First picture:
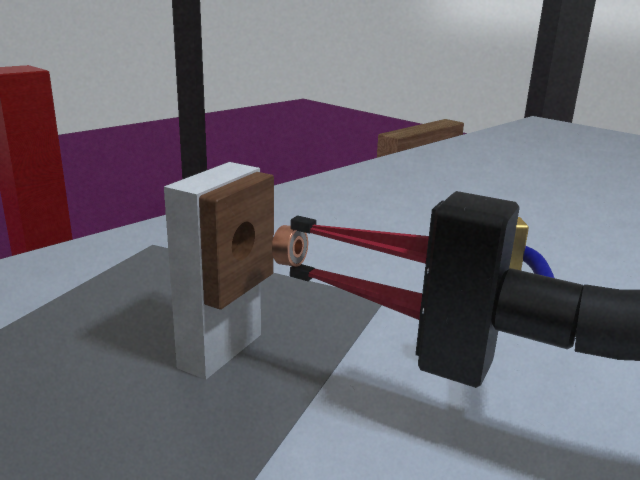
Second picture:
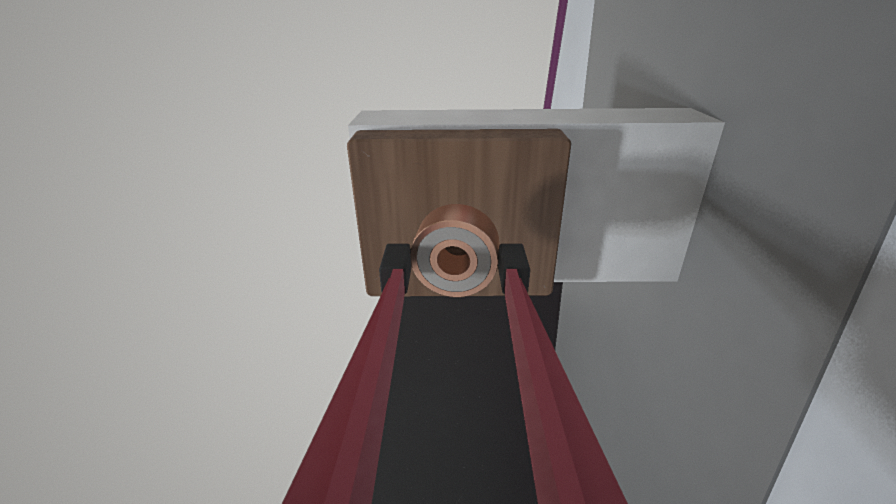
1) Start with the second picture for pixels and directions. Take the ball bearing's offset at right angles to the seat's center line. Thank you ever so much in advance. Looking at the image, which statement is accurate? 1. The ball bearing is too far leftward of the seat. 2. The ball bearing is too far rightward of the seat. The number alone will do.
2
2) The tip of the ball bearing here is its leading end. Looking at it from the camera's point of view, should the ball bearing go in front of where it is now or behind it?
behind
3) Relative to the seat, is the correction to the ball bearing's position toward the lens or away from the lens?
Away from the lens
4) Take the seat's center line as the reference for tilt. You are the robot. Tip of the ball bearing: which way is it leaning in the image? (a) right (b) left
a
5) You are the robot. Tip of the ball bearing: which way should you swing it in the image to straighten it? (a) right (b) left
b
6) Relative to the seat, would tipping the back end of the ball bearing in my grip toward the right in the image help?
Yes
